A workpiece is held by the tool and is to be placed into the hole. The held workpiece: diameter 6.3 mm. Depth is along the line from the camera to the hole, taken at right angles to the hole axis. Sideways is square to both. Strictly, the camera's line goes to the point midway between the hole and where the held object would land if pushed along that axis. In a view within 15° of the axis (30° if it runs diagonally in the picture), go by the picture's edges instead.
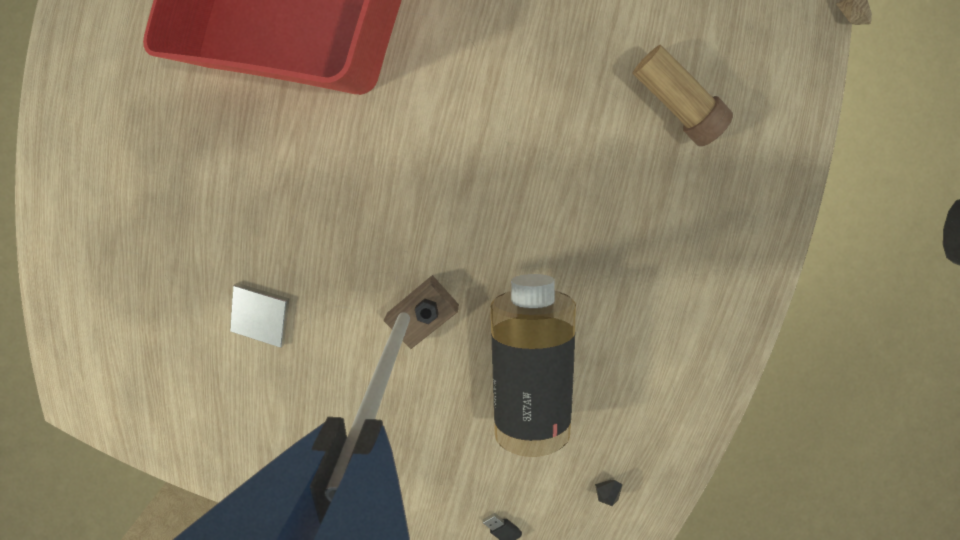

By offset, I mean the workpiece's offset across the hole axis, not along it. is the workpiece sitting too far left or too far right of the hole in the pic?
too far left

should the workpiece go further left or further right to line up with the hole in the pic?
further right

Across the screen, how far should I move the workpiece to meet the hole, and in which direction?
10.3 mm to the right

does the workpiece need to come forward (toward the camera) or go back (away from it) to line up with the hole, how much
back, 3.3 mm

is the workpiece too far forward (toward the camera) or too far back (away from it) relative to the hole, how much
too far forward, 3.3 mm

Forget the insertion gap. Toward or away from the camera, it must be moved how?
Away from the camera
